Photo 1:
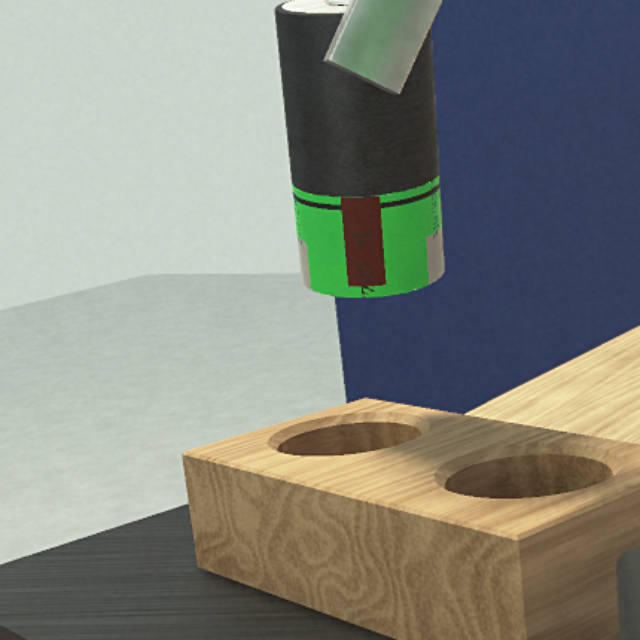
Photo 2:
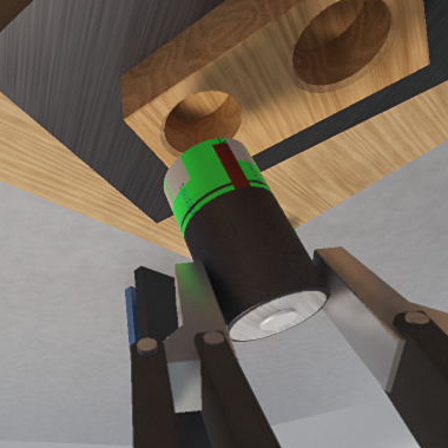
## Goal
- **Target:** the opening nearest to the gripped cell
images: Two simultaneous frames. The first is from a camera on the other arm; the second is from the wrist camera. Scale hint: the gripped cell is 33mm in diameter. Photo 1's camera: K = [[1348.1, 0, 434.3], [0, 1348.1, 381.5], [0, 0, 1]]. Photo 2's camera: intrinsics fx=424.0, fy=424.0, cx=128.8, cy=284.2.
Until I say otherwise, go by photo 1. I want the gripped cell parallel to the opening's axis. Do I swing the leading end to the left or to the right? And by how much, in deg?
1 degree right
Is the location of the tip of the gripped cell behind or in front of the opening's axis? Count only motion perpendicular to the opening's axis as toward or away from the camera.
Behind
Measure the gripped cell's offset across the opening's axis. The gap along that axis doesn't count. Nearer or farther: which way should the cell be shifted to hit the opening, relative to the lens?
Nearer
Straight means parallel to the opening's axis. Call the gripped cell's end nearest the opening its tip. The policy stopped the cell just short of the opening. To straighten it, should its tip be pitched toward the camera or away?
Its tip should be pitched toward the camera.
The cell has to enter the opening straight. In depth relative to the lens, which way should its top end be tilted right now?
Away from the lens
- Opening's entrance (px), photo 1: (348, 432)
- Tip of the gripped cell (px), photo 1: (373, 274)
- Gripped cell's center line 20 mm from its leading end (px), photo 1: (366, 189)
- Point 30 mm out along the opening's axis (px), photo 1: (334, 304)
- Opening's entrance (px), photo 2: (203, 128)
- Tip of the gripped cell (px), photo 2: (205, 173)
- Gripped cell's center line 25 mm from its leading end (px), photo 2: (231, 225)
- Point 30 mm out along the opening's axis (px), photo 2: (215, 181)
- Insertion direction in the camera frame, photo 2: [-0.08, -0.87, 0.49]
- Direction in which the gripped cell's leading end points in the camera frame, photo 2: [-0.26, -0.83, 0.49]
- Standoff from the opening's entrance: 35.0 mm
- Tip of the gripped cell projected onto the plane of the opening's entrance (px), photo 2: (191, 110)
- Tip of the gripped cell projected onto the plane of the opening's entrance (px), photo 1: (388, 421)
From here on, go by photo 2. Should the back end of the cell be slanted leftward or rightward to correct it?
It should be slanted leftward.
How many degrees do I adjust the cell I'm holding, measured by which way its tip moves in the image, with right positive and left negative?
11°
